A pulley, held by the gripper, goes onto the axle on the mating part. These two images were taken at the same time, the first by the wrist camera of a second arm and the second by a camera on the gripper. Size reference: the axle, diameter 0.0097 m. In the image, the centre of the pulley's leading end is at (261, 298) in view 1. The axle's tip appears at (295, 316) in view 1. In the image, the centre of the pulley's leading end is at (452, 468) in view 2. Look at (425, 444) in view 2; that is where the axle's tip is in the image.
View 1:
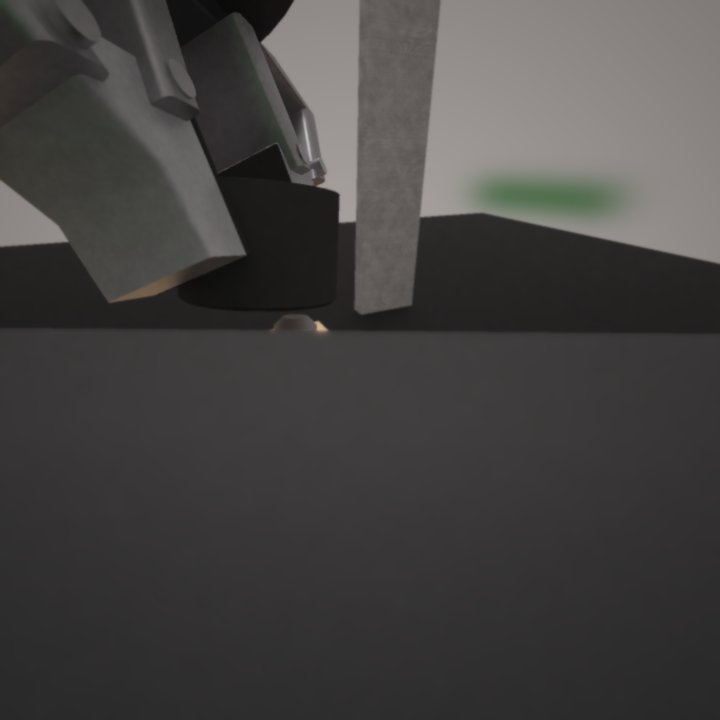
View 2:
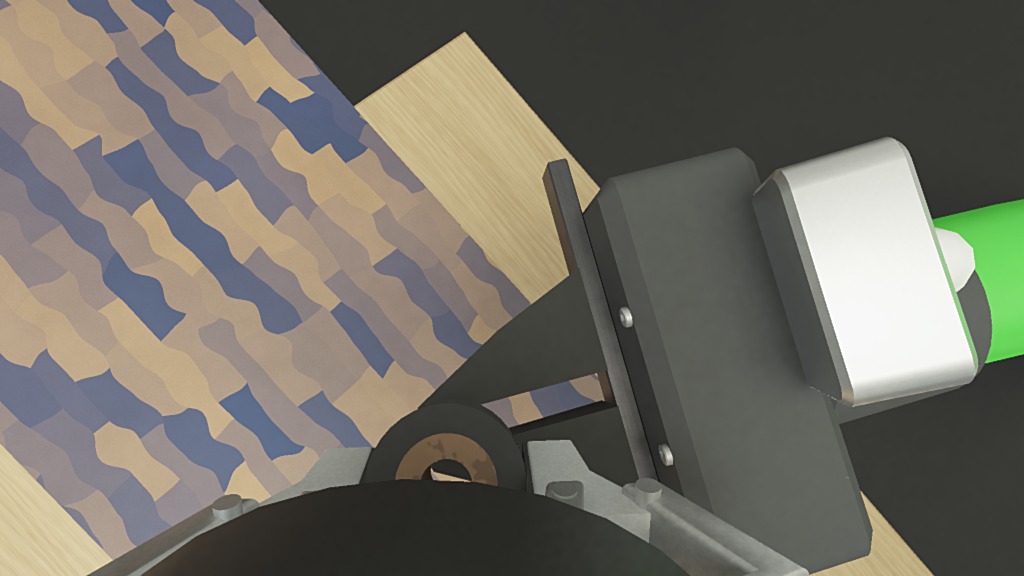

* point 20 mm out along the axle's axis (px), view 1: (291, 222)
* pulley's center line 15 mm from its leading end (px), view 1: (259, 222)
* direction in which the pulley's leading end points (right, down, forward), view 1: [-0.05, 0.95, 0.30]
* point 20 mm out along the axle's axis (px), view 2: (414, 461)
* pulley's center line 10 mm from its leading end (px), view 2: (450, 475)
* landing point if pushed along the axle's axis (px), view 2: (454, 463)
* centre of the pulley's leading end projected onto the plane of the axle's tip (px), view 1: (262, 320)
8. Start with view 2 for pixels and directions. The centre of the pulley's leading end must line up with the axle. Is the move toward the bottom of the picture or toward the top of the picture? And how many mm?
up, 4.5 mm
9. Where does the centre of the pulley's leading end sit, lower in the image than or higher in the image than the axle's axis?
lower
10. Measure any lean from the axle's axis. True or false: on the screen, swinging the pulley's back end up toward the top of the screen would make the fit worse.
True
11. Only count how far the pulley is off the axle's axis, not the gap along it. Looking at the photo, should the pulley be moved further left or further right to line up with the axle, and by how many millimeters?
Further left, 6.9 mm
